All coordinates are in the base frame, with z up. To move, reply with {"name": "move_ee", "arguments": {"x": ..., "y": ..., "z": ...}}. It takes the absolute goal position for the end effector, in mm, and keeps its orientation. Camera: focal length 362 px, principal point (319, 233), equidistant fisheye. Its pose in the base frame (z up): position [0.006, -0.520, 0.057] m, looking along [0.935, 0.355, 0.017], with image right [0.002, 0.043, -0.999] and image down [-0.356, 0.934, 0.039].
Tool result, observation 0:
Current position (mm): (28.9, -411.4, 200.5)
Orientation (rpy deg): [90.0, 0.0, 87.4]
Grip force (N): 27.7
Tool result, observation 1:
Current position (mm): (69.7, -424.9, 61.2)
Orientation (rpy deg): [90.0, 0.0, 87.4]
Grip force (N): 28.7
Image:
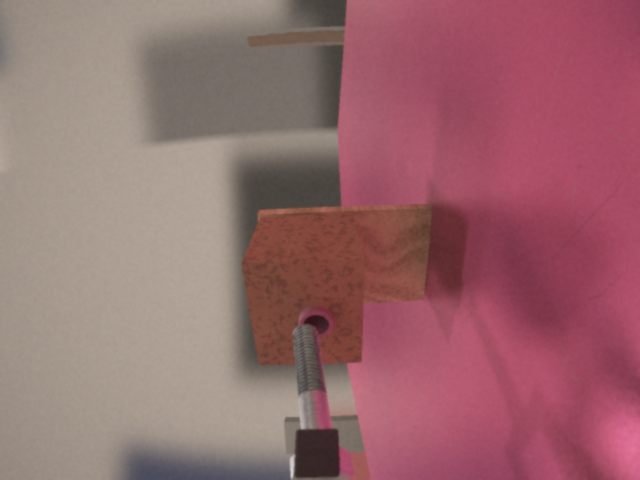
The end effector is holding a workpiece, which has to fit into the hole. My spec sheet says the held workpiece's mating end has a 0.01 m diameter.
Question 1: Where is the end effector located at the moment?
(69.7, -424.9, 61.2)
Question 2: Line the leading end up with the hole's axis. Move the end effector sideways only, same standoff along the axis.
{"name": "move_ee", "arguments": {"x": 69.9, "y": -421.4, "z": 57.2}}
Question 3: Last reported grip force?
28.7 N
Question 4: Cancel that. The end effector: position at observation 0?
(28.9, -411.4, 200.5)
